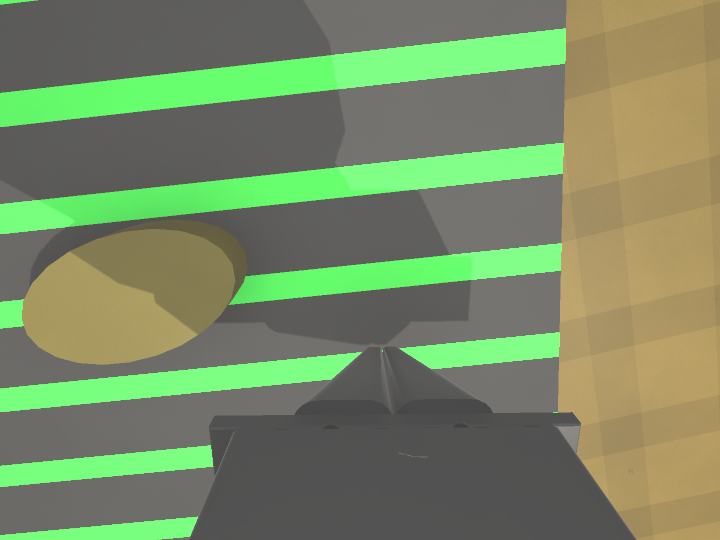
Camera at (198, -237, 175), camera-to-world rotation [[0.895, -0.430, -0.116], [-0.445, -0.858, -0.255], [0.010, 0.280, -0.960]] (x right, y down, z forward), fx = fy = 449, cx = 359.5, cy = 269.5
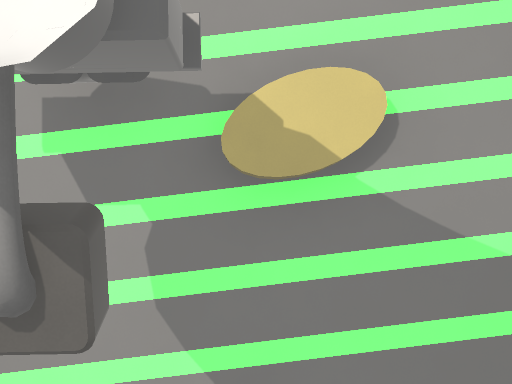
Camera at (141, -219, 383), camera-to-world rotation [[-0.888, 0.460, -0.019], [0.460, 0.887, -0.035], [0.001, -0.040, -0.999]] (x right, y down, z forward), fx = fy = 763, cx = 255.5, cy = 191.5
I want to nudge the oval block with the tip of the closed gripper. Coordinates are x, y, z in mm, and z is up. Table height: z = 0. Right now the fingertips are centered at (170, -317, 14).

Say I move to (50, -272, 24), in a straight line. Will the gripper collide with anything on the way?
No

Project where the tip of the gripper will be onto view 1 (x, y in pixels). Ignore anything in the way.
(49, 404)

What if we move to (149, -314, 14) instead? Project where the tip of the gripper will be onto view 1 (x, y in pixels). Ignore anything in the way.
(332, 372)
